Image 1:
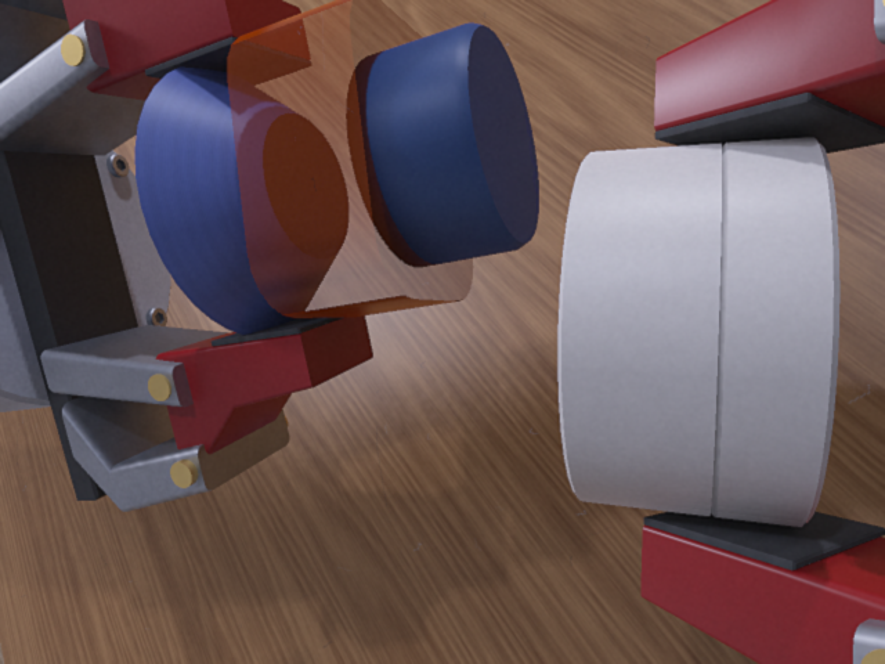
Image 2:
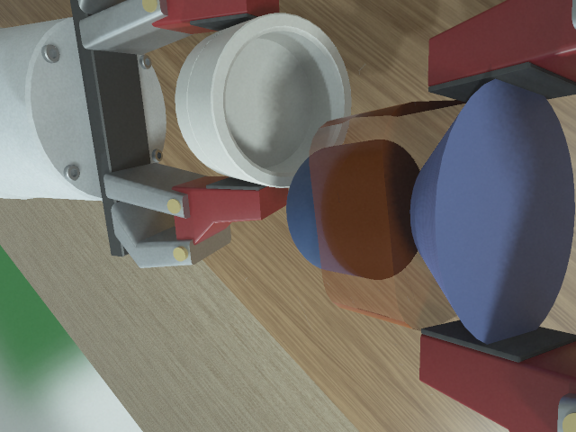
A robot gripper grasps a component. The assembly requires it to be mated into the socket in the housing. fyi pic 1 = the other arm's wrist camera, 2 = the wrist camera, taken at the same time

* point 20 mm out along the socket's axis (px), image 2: [340, 102]
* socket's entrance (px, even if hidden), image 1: [591, 327]

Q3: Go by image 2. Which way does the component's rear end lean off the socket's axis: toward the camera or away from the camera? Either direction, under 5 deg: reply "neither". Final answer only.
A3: neither

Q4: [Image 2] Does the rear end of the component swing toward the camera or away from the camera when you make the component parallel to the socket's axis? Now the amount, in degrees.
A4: toward, 1 deg

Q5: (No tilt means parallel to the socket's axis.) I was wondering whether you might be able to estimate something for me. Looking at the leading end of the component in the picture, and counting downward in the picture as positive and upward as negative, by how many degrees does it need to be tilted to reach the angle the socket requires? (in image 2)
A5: -9°

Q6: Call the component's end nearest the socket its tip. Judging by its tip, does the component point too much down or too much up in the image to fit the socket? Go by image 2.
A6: down
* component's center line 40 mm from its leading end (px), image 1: [274, 196]
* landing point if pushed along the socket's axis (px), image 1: [601, 130]
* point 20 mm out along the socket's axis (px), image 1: [444, 323]
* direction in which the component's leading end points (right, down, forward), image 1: [0.91, -0.12, -0.40]
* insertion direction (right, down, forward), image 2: [-0.56, -0.18, 0.81]
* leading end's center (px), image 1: [508, 137]
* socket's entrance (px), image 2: [289, 104]
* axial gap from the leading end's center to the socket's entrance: 12.6 mm
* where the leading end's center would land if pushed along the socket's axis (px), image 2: [304, 200]

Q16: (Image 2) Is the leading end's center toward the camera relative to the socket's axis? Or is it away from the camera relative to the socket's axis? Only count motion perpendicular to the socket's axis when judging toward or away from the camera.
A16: away
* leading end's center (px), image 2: [333, 208]
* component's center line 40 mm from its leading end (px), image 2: [484, 212]
